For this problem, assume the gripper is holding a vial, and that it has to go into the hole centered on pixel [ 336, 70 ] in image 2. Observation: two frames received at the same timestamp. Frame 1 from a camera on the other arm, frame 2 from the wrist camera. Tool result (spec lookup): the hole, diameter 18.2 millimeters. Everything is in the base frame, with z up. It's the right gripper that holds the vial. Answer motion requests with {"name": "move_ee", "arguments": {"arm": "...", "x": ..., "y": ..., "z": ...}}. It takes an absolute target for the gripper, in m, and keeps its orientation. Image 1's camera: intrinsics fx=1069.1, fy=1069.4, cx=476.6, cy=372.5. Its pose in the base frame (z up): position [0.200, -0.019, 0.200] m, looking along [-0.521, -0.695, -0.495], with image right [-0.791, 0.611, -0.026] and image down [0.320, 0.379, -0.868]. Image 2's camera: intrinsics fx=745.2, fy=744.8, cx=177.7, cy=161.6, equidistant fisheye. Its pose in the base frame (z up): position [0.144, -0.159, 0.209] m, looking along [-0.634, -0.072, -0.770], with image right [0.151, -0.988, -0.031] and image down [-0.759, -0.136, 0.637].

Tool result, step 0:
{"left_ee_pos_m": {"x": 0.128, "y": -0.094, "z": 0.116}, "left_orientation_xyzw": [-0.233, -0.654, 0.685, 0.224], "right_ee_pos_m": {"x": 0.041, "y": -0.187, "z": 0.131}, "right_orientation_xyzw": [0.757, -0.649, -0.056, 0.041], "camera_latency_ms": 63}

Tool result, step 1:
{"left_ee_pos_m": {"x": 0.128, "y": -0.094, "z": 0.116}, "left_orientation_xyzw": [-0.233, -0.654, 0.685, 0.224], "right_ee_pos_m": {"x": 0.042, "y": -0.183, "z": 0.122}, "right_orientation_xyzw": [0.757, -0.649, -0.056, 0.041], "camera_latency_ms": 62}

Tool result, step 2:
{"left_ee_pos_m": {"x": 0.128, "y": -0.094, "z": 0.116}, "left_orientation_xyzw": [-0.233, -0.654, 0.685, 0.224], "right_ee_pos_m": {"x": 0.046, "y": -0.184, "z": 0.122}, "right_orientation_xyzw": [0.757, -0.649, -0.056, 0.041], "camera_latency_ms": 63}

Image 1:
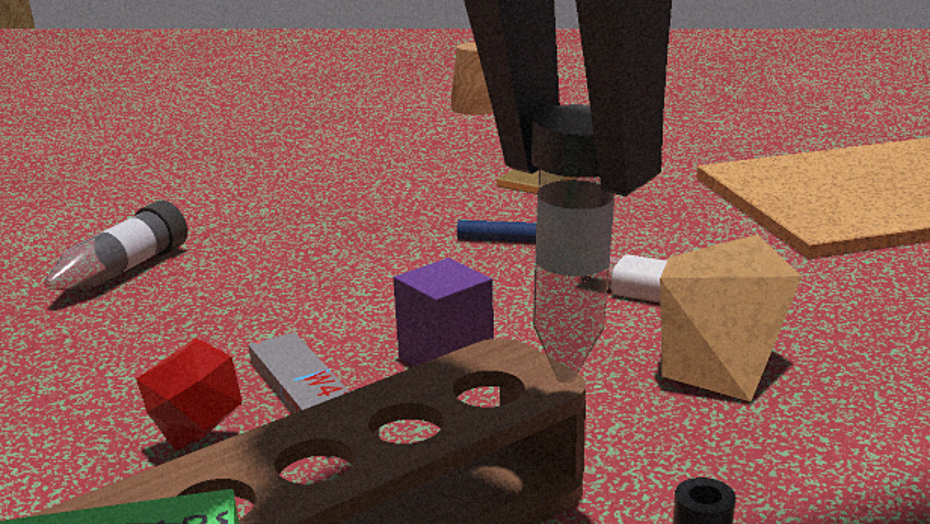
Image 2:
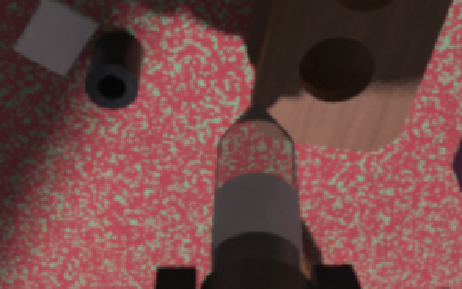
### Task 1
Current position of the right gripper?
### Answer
{"x": 0.046, "y": -0.184, "z": 0.122}
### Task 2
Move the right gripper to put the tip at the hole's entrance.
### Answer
{"name": "move_ee", "arguments": {"arm": "right", "x": 0.056, "y": -0.202, "z": 0.115}}
